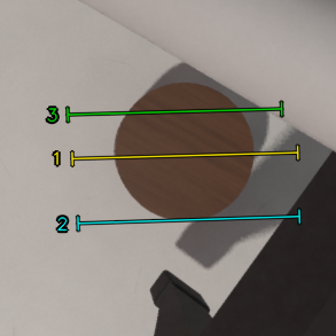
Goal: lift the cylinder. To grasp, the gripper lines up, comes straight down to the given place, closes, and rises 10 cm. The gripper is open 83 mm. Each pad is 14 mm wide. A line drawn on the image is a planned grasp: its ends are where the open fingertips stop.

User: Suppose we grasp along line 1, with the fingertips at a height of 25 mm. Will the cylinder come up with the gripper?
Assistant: Yes.
